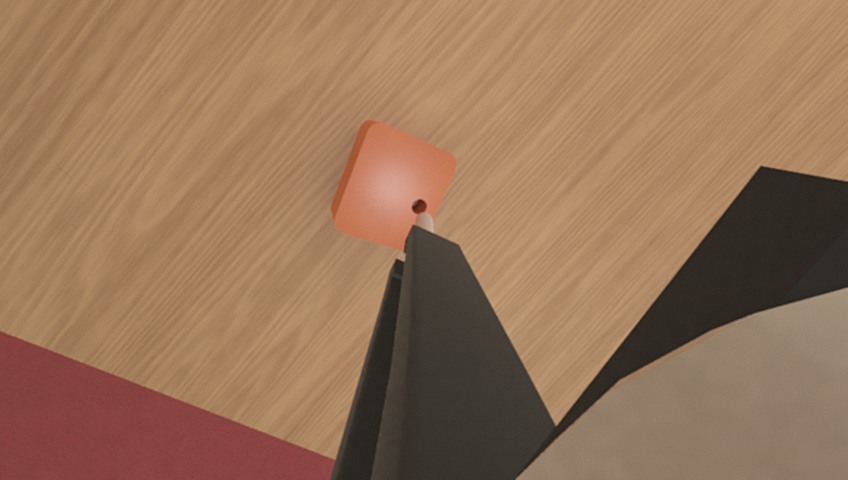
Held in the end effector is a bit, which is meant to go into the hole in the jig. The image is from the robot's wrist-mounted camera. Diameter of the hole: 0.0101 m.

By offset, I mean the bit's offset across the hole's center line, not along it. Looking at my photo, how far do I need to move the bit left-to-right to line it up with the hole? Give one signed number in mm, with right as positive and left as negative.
+6 mm
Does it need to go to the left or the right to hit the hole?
right
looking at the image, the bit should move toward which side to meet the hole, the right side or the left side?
the right side
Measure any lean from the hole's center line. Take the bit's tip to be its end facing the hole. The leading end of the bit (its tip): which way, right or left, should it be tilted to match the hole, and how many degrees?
Left, 18°
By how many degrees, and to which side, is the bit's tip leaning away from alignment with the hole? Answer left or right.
18 degrees, right
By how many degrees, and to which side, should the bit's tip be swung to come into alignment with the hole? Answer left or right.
18 degrees, left
